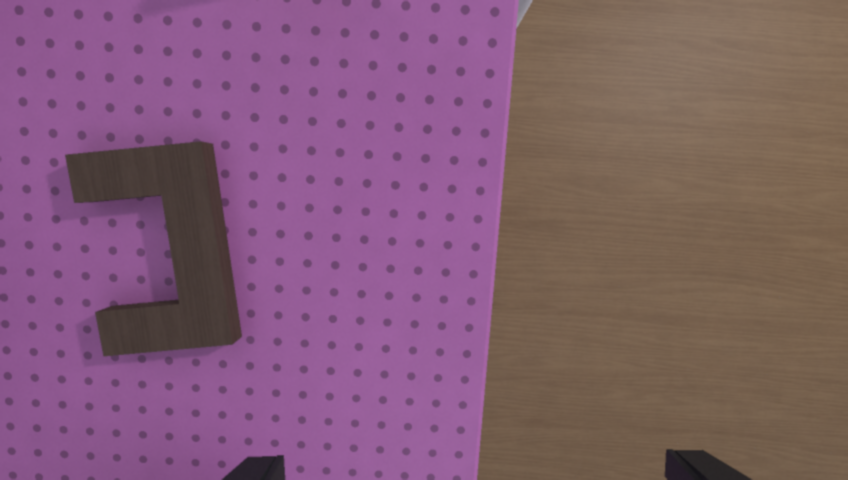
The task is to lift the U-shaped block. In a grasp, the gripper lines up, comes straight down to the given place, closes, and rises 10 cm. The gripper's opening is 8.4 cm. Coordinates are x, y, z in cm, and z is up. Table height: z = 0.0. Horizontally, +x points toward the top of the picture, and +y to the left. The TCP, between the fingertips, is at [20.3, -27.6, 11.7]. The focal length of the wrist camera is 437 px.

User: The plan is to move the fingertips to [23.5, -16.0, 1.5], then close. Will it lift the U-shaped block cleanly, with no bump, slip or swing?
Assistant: No

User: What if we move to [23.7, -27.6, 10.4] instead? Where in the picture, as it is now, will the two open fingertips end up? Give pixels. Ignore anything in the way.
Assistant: [296, 304] and [645, 298]
